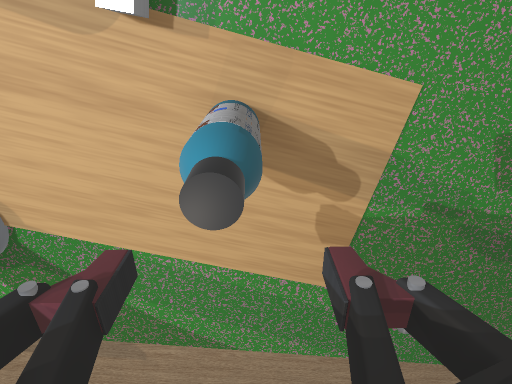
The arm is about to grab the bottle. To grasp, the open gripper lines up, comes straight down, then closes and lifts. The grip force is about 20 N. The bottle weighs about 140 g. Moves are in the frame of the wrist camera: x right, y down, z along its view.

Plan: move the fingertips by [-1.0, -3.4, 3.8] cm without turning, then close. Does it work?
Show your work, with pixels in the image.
Open fingertips: [147, 175] and [286, 173]
Their height above the table: 11.5 cm
Way in: clear.
The fingers overlap it by 2.2 cm from their tips.
Width at the pads: 2.7 cm
Once gripped, the pads press on it head-on.
Weight: about 140 g
Center of mass: [226, 149], 0.4 cm horizontally from the middle of where it's gripped
The pads can hold that.
Answer: Yes
